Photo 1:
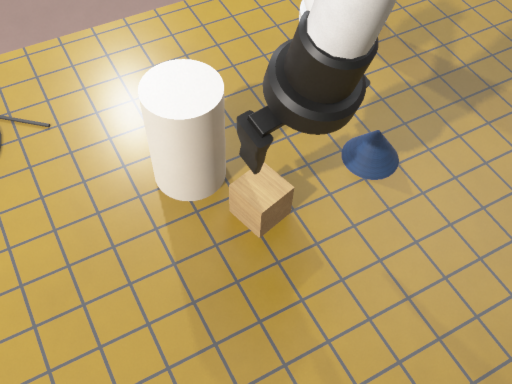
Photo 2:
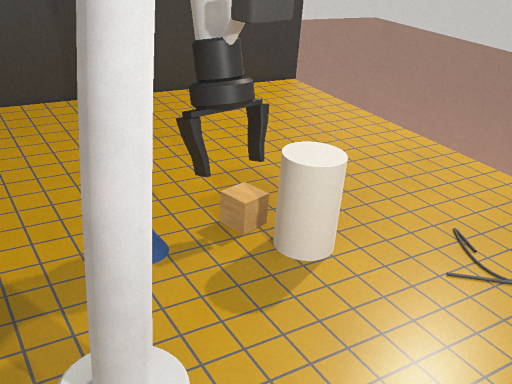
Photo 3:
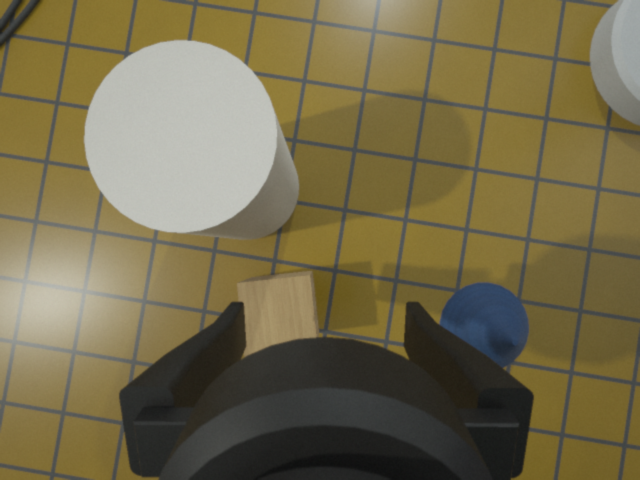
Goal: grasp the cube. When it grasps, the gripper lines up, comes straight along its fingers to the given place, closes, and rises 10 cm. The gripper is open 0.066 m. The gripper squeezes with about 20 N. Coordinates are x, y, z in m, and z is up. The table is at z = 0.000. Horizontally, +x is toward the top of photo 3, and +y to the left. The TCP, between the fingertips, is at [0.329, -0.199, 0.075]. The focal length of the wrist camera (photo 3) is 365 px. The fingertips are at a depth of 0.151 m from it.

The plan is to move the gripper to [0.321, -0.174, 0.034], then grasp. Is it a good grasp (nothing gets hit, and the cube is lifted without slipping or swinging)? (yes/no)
yes

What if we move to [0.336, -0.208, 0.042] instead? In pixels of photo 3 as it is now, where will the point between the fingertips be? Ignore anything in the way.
[341, 298]

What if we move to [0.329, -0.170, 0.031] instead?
[270, 308]

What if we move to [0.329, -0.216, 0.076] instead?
[365, 326]

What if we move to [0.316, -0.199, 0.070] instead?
[324, 353]
